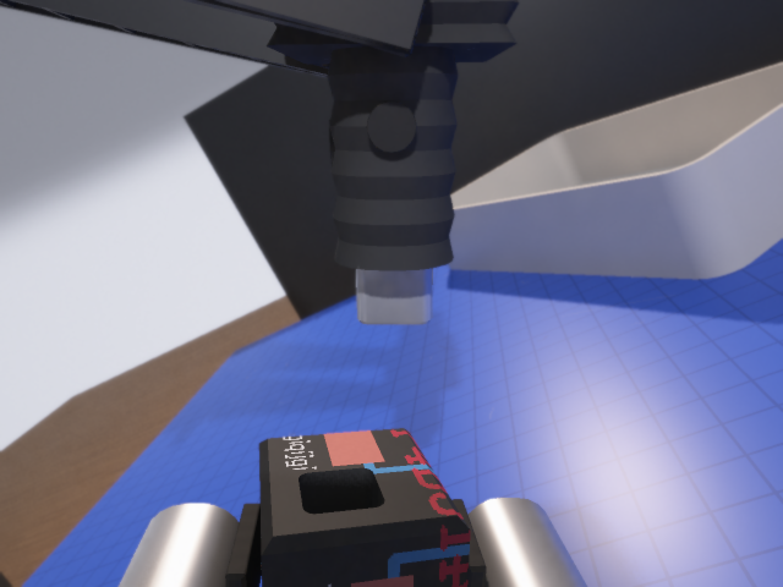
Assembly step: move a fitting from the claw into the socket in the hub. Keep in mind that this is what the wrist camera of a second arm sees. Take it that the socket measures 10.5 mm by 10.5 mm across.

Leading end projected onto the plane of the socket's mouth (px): (391, 456)

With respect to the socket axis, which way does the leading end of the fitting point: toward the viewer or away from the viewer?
Away

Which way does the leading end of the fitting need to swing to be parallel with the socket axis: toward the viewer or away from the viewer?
Toward
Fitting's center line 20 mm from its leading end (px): (394, 170)
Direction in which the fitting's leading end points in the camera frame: [0.01, 0.95, 0.31]
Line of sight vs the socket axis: 60 degrees

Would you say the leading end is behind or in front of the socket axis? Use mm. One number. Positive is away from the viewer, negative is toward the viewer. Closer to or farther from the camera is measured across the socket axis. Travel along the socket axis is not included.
9.4

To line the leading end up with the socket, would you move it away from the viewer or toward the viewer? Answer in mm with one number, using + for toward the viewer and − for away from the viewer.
9.4
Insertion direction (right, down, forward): [-0.02, 0.98, 0.19]
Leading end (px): (395, 312)

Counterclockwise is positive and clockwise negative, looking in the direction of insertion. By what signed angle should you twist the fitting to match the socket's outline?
+15°

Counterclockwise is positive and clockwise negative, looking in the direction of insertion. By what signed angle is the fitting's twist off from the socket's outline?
-15°
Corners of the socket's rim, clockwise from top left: (297, 473), (371, 466), (387, 506), (303, 515)
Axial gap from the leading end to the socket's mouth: 22.2 mm
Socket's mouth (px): (340, 489)

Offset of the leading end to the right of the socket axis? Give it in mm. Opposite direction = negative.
7.2

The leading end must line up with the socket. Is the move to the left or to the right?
Left
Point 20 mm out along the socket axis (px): (341, 344)

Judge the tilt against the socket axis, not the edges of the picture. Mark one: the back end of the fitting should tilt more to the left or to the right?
right

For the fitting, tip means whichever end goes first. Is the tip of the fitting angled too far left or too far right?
Too far right

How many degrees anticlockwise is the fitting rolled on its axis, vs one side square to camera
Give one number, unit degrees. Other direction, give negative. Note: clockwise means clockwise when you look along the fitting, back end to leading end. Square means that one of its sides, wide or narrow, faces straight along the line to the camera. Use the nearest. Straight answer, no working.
-1
